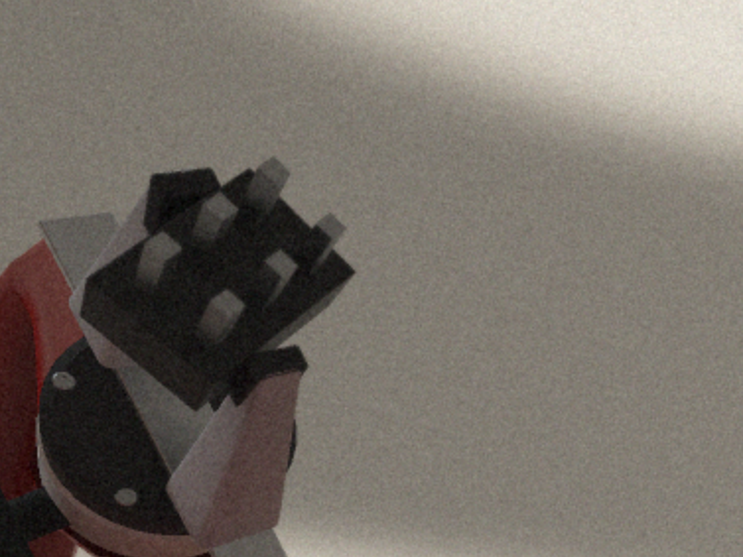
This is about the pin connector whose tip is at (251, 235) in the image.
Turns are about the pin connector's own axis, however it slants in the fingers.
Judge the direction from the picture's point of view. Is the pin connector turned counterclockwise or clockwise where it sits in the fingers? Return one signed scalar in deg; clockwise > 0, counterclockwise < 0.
-25
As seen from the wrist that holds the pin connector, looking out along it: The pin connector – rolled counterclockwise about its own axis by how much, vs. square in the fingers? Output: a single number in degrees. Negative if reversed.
-25
